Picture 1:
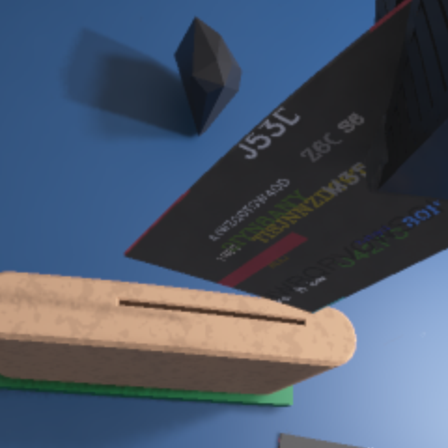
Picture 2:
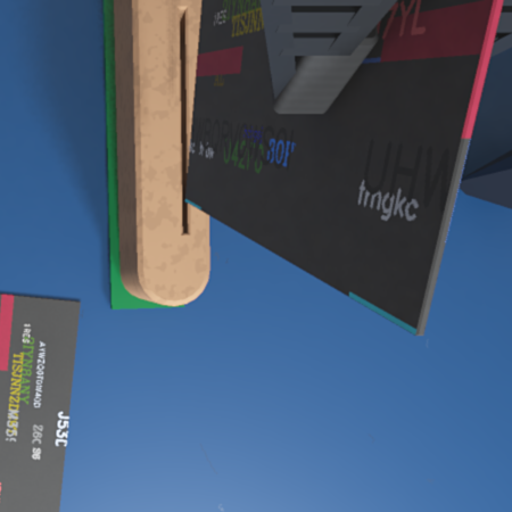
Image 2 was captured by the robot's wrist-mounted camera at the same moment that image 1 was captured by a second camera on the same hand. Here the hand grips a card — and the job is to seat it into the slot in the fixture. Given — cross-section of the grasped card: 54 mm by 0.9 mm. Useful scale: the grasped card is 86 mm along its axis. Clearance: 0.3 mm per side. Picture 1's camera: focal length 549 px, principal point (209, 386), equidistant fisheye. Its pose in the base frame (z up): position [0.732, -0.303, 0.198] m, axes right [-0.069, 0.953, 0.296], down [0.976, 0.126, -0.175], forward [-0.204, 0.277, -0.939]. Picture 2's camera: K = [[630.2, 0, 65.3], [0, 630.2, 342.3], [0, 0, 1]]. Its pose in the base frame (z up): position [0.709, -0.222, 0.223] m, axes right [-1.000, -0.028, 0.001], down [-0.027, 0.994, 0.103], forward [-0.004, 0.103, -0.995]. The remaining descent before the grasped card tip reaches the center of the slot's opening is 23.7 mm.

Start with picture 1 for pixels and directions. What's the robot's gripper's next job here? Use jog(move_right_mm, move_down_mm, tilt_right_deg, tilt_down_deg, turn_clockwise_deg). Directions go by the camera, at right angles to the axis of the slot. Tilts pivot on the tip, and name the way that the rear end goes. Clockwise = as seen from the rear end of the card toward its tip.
jog(4.8, -1.5, -16, 5, -2)
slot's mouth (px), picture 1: (216, 311)
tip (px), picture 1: (228, 285)
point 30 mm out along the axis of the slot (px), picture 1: (257, 272)
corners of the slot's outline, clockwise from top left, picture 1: (122, 299), (302, 319), (302, 324), (121, 304)
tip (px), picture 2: (197, 72)
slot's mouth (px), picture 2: (184, 122)
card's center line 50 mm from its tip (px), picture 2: (302, 62)
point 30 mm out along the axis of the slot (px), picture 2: (211, 86)
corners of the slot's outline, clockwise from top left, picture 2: (179, 12), (185, 12), (188, 229), (182, 229)
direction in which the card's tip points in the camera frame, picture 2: [-0.10, -0.37, 0.92]
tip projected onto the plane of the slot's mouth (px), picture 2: (177, 103)
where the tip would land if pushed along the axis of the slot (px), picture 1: (199, 315)
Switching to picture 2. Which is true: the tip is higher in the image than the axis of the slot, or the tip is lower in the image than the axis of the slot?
higher
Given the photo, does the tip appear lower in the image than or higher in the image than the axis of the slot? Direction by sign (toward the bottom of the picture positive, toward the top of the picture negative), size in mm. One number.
-4.7
